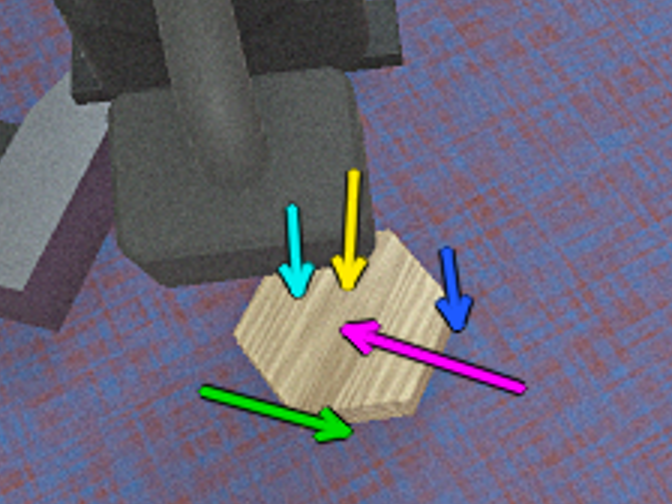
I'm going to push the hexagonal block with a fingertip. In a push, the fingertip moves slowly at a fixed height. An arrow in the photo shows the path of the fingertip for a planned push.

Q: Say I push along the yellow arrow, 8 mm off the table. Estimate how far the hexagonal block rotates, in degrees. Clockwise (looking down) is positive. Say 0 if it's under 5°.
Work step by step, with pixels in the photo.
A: The push goes from [354, 173] to [347, 284].
In the photo, it goes mostly down.
The center of mass is at [347, 327].
The push's line passes through the center of mass.
Pushing down, through the center of mass, slides it with almost no turn.
Answer: 0
